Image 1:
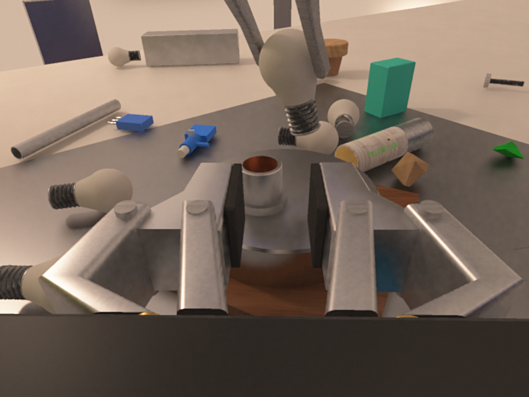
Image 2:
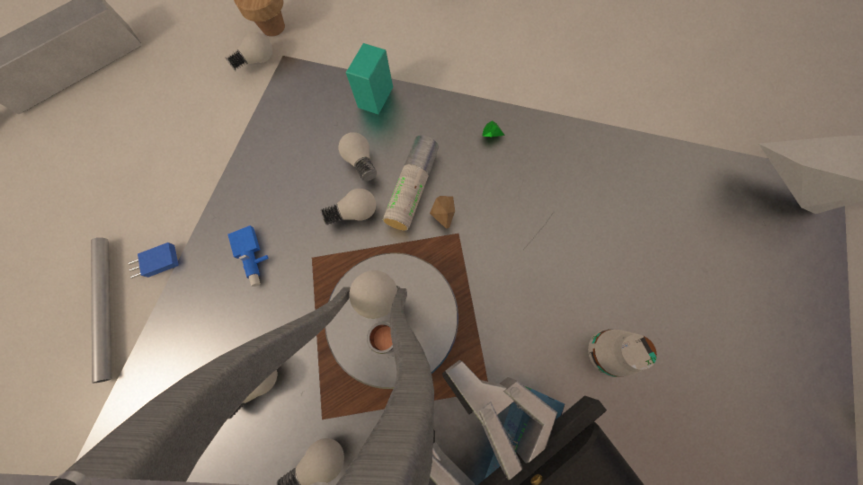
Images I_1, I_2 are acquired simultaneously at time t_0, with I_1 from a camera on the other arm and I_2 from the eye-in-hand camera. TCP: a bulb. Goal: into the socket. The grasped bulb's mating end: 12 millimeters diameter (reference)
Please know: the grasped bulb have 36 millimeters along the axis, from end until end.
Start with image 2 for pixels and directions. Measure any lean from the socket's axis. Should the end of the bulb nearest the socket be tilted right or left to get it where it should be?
left
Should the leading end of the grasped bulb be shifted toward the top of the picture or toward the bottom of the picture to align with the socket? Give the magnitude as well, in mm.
Down, 20.0 mm
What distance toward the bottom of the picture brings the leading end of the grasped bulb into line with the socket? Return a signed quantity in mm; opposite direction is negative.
20.0
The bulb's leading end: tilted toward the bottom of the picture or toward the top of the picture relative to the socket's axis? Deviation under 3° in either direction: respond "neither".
Up
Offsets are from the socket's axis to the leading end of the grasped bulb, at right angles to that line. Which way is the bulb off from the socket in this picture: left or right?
right
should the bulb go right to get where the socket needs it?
no
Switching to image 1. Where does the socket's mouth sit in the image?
[260, 164]
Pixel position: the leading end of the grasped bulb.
[305, 129]
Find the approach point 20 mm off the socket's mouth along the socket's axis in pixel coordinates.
[258, 111]
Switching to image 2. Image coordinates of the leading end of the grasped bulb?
[393, 296]
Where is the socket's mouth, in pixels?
[381, 337]
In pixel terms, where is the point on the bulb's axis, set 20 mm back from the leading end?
[378, 294]
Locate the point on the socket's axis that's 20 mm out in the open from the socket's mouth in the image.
[374, 335]
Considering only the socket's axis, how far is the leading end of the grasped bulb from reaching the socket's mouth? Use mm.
7.9 mm
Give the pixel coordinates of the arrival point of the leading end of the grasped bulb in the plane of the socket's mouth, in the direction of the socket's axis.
[395, 298]
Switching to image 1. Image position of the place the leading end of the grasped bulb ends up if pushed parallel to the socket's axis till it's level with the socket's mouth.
[304, 148]
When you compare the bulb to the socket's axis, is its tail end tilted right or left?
Left
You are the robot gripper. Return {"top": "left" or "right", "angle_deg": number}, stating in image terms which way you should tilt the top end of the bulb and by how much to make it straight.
{"top": "right", "angle_deg": 14}
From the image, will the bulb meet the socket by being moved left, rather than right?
Yes
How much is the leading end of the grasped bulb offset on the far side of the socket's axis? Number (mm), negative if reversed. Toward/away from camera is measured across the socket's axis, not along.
12.7
